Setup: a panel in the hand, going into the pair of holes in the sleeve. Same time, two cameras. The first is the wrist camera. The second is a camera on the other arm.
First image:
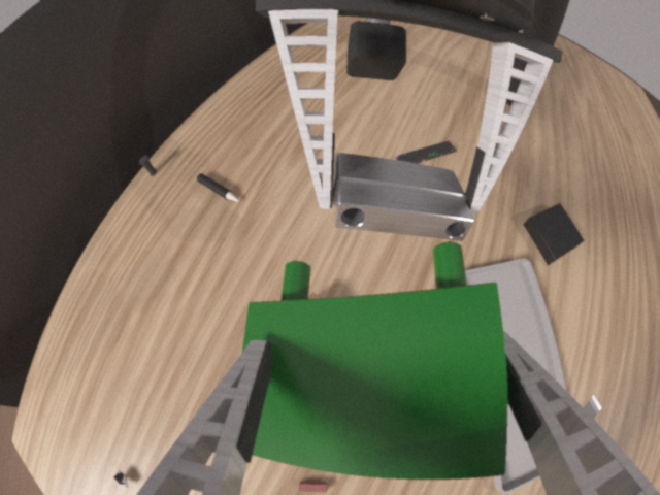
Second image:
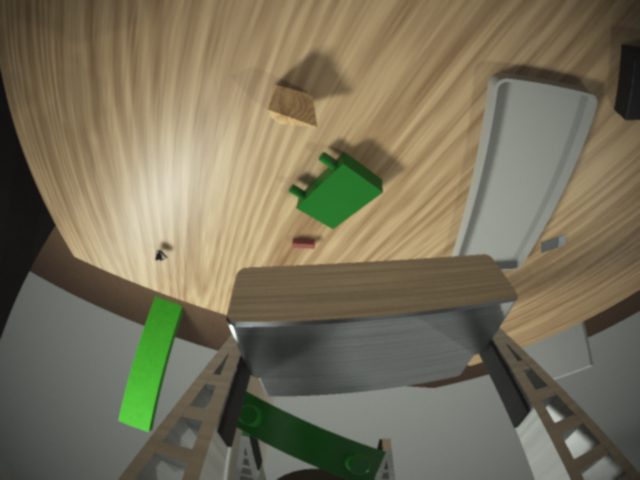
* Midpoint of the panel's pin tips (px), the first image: (368, 257)
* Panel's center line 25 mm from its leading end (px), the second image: (305, 440)
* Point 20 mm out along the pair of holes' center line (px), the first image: (416, 262)
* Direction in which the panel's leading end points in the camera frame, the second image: [0.03, -0.61, -0.79]
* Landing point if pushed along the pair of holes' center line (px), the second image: (293, 417)
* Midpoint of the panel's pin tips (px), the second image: (302, 442)

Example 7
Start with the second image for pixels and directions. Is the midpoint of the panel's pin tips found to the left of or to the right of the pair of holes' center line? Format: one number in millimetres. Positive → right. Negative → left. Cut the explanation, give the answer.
-19.8
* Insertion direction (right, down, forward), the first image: [0.00, -0.76, 0.65]

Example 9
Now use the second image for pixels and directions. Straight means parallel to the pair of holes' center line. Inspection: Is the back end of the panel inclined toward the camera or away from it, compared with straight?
The back end is inclined 15° away from the camera.

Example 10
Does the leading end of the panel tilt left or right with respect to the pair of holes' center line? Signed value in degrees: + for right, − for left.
2
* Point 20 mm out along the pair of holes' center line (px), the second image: (359, 397)
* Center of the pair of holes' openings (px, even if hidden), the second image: (365, 371)
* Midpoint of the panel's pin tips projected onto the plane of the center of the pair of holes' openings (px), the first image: (361, 191)
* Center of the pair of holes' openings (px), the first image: (407, 223)

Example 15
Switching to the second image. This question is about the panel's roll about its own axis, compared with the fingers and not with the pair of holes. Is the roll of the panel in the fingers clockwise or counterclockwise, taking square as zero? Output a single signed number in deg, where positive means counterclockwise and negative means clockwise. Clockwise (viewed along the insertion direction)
19

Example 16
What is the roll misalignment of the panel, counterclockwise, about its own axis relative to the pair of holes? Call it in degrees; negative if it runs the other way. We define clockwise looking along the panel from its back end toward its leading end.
28
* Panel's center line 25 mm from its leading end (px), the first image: (366, 346)

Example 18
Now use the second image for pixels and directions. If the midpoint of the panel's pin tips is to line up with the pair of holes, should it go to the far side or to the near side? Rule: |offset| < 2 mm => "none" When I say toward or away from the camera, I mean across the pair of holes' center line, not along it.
Far side
